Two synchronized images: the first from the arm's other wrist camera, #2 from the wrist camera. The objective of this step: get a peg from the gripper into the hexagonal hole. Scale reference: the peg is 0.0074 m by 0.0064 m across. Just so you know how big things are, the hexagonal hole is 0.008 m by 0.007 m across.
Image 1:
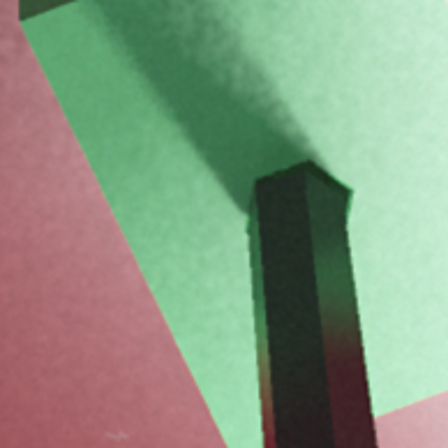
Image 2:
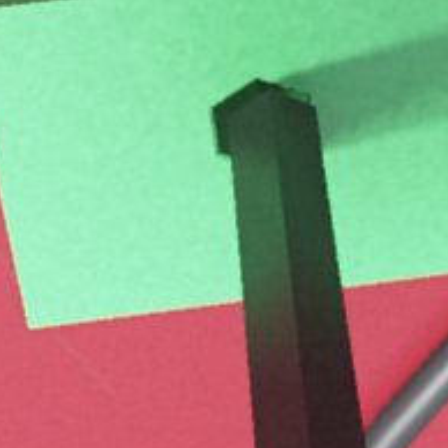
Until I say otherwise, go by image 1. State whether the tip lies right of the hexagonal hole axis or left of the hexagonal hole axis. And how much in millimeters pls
0 mm
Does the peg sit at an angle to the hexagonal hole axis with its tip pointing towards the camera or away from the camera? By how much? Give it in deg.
Towards, 1°
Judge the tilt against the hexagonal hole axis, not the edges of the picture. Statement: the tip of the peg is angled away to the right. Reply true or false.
true
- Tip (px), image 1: (295, 213)
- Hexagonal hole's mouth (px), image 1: (299, 210)
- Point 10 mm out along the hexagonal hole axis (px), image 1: (314, 279)
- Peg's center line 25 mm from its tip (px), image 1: (316, 412)
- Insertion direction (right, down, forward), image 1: [-0.19, -0.50, 0.84]
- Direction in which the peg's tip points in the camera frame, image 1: [-0.14, -0.52, 0.84]
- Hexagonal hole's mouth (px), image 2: (263, 126)
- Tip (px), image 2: (274, 133)
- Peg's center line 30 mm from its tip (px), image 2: (302, 376)
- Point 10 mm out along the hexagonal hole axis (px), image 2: (272, 204)
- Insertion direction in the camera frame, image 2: [-0.14, -0.57, 0.81]
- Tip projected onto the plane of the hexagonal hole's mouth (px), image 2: (273, 122)
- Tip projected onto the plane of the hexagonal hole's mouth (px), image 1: (293, 203)
